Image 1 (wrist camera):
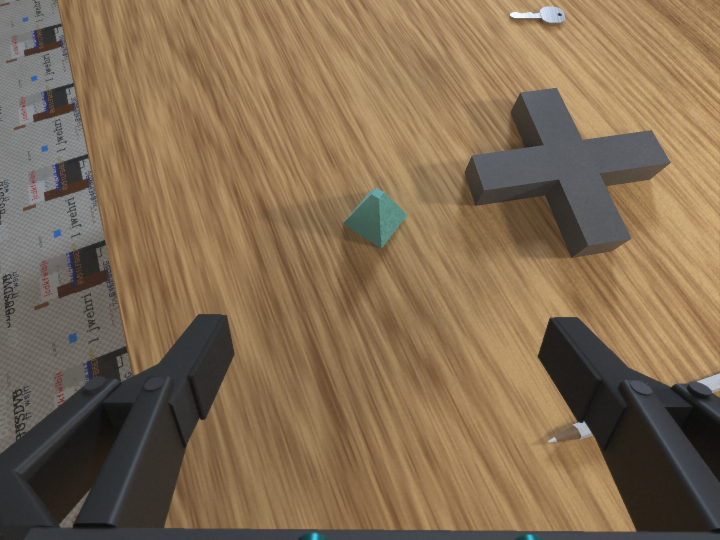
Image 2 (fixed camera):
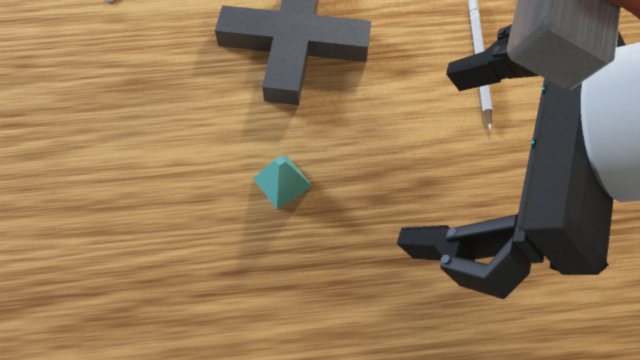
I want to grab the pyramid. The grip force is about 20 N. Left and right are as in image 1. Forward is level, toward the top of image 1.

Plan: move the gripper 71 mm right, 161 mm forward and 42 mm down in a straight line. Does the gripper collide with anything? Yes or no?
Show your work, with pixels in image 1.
Path of the gripper's tip: (387, 335) to (489, 92)
Height above the table: 94 mm to 51 mm
Nothing is in the way.
Answer: No
